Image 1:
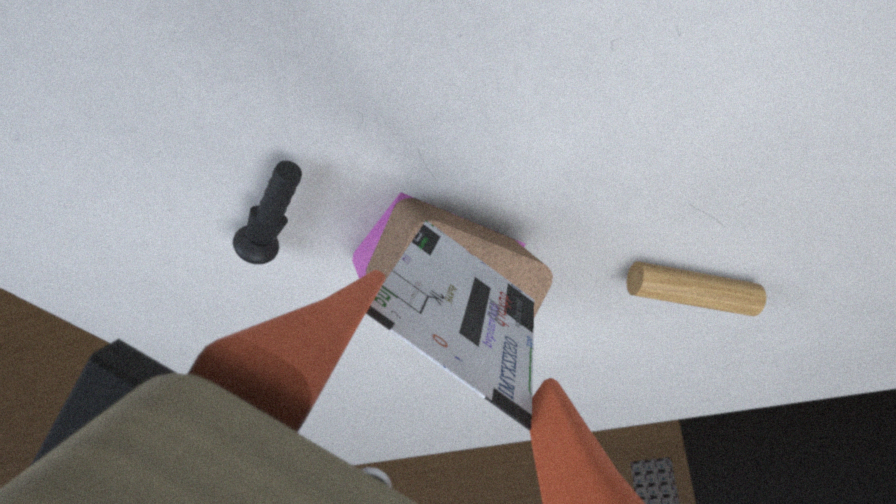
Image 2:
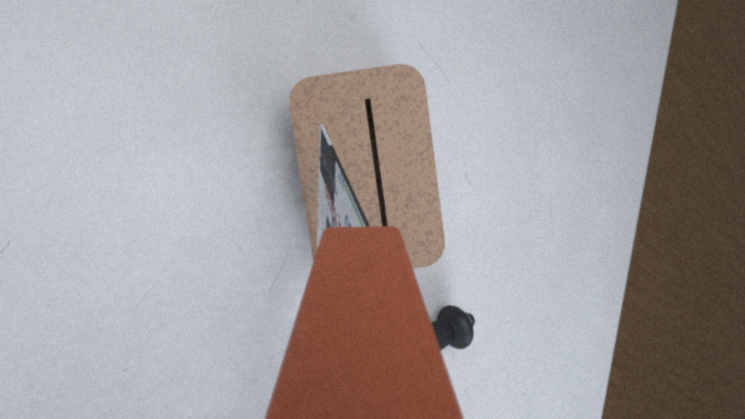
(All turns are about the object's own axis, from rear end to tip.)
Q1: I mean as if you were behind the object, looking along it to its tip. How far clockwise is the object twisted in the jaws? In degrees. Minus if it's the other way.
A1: +4.0

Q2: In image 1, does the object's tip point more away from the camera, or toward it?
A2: Away

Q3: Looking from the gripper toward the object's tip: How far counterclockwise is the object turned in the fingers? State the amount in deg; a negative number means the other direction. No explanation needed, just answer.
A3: -4.0

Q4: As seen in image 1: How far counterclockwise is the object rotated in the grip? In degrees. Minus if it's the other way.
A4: -4.0

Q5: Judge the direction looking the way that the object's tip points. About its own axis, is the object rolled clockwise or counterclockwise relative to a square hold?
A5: Clockwise

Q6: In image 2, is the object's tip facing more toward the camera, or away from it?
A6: Away
